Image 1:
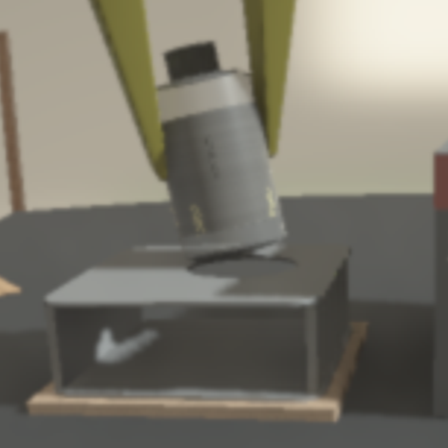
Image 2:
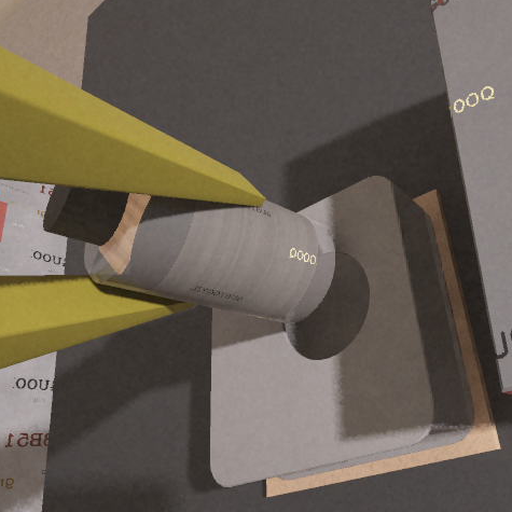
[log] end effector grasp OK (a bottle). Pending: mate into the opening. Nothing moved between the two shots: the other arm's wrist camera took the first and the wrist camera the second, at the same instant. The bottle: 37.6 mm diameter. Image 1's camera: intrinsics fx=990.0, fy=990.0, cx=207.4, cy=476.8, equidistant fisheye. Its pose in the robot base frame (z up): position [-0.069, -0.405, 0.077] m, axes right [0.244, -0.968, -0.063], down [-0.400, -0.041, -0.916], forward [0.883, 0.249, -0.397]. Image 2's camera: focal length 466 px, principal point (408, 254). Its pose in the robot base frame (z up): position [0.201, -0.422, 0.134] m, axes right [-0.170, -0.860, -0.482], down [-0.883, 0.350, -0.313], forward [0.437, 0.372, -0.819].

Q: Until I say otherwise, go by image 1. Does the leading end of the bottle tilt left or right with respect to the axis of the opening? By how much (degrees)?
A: Right, 9°

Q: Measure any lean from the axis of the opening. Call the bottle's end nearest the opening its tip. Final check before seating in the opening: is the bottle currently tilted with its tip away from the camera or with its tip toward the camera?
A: It is tilted with its tip 5° toward the camera.

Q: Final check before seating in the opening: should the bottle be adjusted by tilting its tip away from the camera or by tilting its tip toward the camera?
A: It should be adjusted by tilting its tip 5° away from the camera.

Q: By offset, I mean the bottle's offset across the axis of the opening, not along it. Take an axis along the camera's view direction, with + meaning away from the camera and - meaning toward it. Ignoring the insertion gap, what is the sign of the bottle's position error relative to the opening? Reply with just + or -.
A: +

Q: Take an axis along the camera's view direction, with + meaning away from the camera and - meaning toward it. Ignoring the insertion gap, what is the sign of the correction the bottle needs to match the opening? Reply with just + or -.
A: -
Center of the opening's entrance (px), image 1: (242, 265)
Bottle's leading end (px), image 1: (235, 250)
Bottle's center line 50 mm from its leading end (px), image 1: (204, 115)
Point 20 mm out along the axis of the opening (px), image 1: (238, 209)
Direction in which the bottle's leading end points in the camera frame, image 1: [0.22, 0.92, 0.31]
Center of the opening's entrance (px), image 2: (323, 303)
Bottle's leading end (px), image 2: (303, 272)
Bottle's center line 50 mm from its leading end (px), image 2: (163, 228)
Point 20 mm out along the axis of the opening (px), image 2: (283, 289)
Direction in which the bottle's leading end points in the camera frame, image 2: [0.63, 0.28, 0.72]
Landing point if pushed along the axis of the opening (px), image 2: (309, 275)
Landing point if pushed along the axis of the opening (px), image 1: (235, 258)
